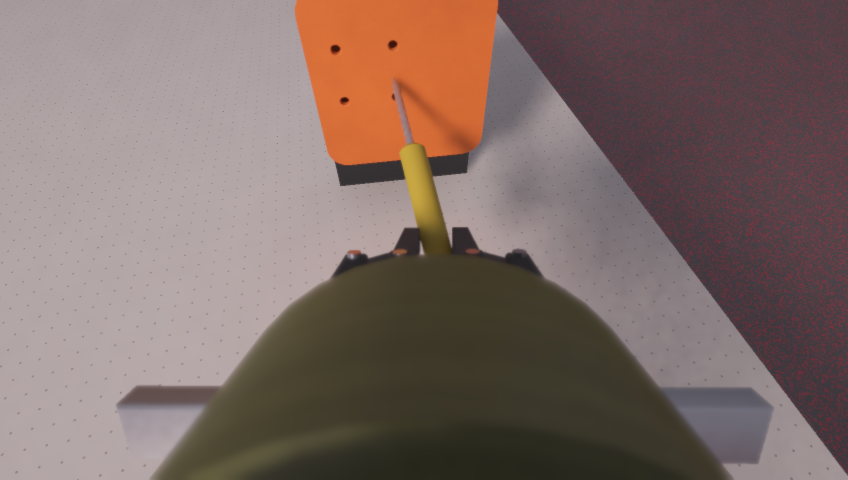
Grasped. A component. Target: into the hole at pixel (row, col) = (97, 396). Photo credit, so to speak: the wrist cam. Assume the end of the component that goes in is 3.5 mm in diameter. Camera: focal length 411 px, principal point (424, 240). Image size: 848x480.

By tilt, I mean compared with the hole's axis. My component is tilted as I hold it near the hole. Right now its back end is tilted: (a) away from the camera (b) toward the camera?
a
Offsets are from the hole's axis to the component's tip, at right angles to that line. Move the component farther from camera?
Yes
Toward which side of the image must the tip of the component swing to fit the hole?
Right
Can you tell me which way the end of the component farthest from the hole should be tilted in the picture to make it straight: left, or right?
Left
